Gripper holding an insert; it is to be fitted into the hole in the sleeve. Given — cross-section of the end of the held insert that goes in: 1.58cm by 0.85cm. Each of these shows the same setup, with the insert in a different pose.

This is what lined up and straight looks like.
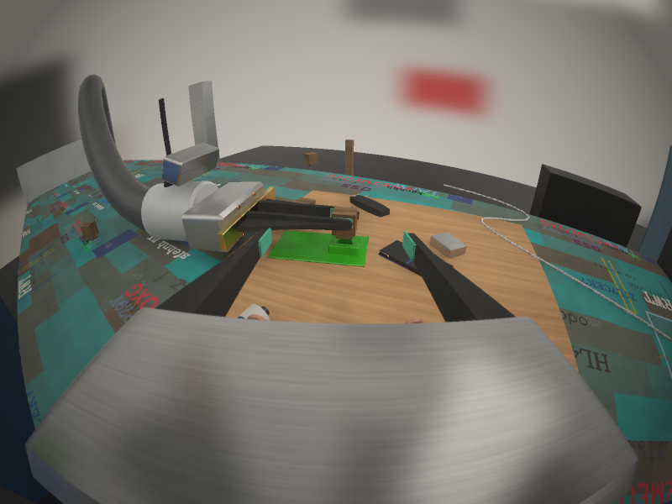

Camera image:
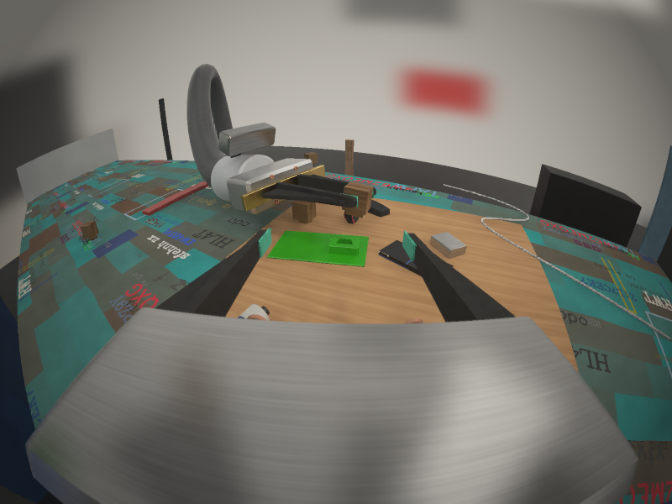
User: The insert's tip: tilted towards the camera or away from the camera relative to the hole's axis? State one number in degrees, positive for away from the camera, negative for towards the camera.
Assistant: 1
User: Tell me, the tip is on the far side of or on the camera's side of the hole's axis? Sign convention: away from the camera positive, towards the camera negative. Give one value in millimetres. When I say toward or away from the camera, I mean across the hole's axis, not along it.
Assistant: -0.7
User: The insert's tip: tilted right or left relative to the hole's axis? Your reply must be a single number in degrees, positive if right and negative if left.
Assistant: -5

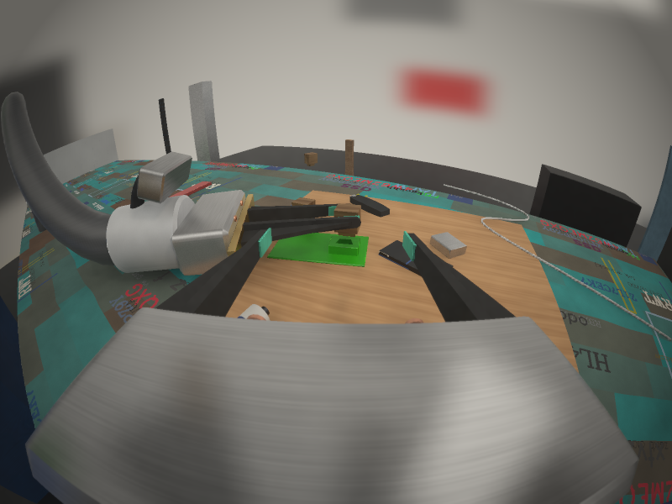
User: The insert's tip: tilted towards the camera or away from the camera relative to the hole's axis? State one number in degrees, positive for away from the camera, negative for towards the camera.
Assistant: 0
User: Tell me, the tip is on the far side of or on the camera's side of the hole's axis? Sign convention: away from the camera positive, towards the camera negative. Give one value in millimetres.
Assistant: -0.3
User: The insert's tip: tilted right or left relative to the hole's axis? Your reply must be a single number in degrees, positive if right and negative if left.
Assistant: 0

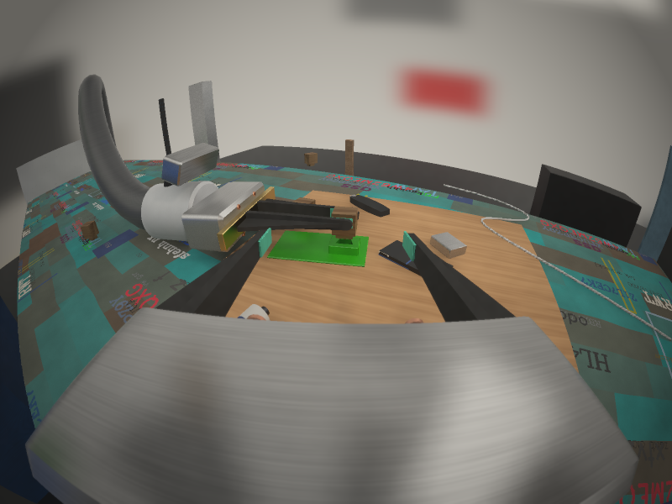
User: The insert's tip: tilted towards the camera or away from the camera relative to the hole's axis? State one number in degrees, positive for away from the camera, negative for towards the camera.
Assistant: 0
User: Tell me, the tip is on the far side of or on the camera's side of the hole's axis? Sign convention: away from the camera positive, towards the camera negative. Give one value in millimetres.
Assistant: -0.2
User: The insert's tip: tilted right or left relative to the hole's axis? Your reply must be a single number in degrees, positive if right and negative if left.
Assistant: 0

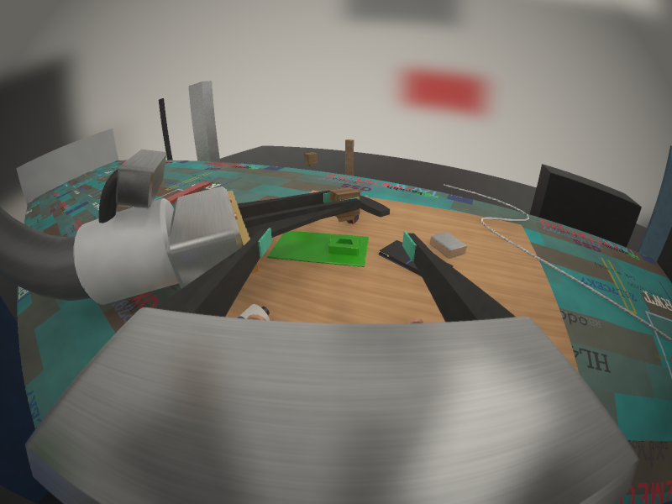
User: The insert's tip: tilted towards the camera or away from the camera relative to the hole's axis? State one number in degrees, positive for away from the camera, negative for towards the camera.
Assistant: -4
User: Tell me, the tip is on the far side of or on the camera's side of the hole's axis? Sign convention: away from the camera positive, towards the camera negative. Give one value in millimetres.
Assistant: 0.1
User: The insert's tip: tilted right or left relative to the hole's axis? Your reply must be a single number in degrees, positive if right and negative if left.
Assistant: 0

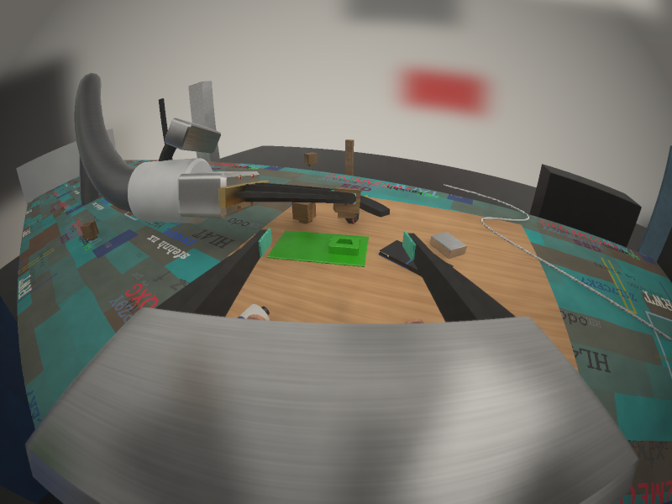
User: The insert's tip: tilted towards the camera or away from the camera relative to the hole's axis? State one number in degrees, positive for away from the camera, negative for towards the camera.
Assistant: -15
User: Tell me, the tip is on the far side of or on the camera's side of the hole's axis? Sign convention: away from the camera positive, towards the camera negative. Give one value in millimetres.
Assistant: 4.4
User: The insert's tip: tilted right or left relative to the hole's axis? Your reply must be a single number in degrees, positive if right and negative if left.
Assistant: -4

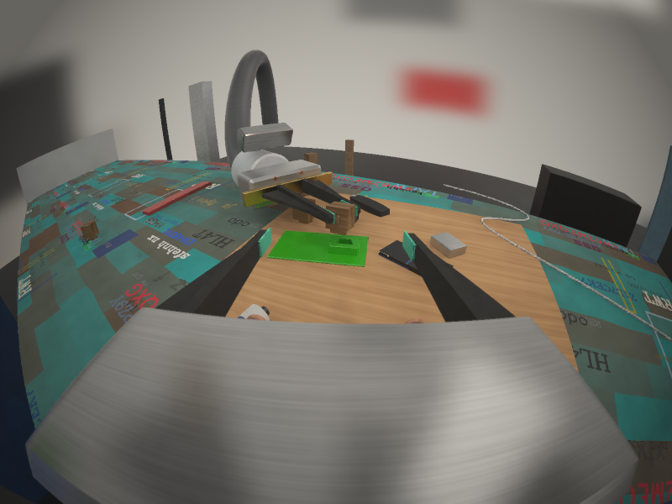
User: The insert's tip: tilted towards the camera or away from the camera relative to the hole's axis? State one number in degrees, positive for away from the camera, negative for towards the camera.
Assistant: -6
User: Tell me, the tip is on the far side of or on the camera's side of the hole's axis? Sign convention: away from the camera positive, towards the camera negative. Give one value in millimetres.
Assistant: -1.3
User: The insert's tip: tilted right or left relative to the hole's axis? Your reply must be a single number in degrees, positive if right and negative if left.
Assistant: -2

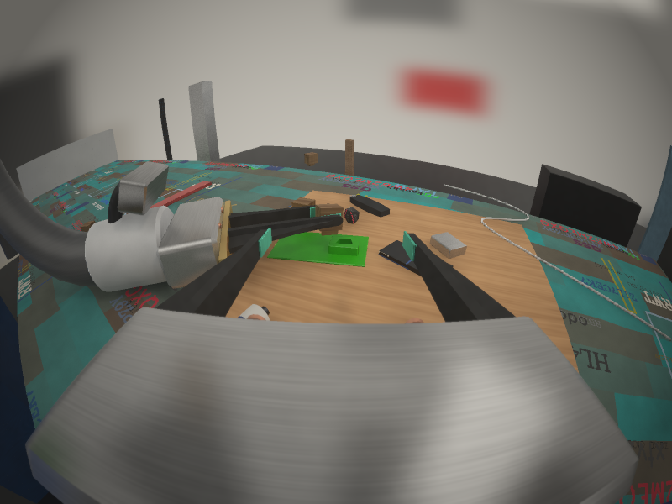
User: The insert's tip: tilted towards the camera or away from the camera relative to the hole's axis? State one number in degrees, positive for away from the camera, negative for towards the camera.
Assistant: -11
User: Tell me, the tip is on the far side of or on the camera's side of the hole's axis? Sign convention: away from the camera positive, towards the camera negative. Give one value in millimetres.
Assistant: 1.4
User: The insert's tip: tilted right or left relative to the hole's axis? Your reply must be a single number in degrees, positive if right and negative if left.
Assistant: -3
